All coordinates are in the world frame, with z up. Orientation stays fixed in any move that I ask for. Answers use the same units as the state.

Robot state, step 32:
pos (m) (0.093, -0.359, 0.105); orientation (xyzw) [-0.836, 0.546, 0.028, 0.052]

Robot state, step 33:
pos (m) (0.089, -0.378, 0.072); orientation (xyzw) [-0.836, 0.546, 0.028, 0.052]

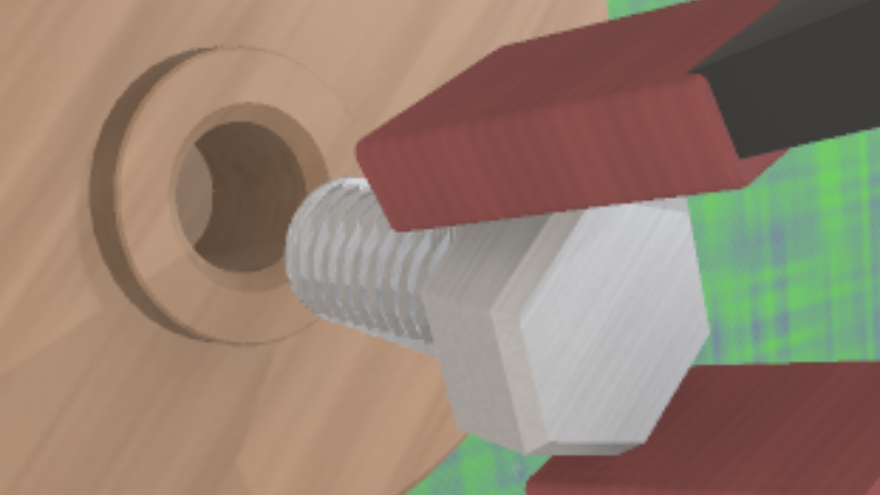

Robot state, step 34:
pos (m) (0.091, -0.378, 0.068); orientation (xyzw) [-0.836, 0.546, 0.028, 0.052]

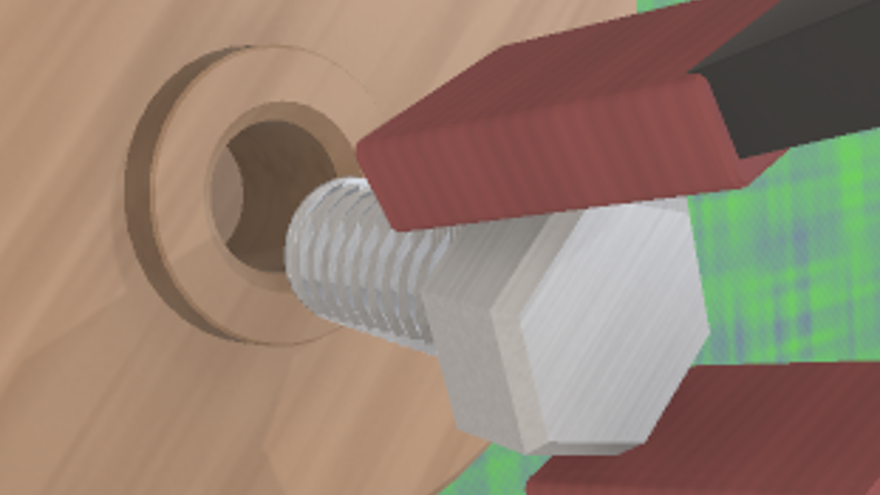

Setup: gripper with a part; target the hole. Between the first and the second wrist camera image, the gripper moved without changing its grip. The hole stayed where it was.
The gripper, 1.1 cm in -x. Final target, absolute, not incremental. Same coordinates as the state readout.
(0.080, -0.378, 0.068)
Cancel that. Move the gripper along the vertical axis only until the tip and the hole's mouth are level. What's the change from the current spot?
(0.000, 0.000, -0.007)
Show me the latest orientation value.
[-0.836, 0.546, 0.028, 0.052]
